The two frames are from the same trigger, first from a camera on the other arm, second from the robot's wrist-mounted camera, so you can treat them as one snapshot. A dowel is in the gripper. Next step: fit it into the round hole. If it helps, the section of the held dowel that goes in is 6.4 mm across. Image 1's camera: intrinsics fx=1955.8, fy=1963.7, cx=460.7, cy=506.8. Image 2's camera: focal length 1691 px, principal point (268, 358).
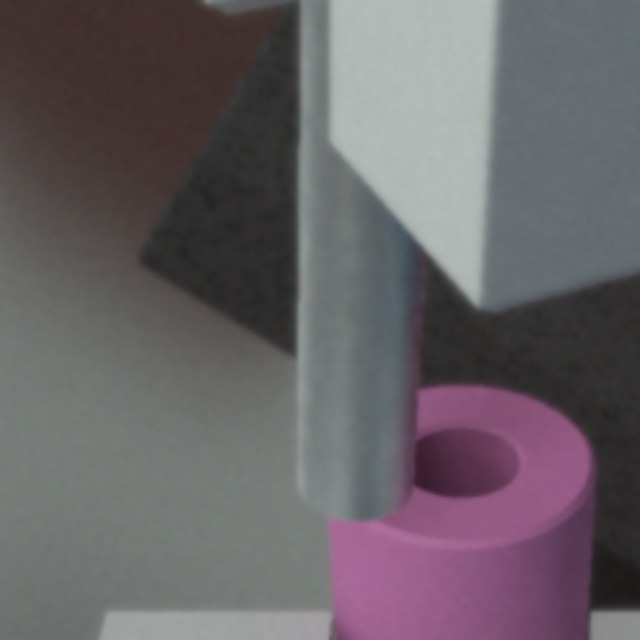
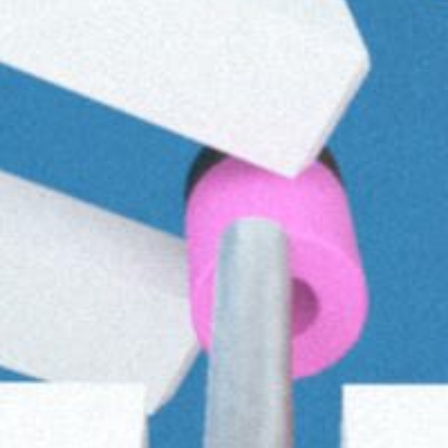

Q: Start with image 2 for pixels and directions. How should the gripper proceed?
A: Tilt the dowel's tail end 5° to the right, pivoting on its tip. Move the dowel 1.4 mm to the right and 8.1 mm away from the viewer. Then push it straight in.
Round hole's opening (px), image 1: (461, 458)
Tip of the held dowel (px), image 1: (355, 483)
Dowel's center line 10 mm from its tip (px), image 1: (360, 336)
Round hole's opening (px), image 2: (279, 310)
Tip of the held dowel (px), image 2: (254, 249)
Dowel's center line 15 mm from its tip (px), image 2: (251, 351)
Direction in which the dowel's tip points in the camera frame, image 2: [0.01, -0.58, 0.81]
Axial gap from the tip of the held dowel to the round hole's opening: 2.6 mm
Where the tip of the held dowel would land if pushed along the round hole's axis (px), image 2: (252, 234)
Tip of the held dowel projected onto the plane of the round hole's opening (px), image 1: (356, 520)
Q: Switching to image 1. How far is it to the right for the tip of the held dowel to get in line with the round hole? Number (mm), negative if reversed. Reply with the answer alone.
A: 6.0
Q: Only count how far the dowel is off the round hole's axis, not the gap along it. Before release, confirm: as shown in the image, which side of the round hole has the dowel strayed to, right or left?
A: Left
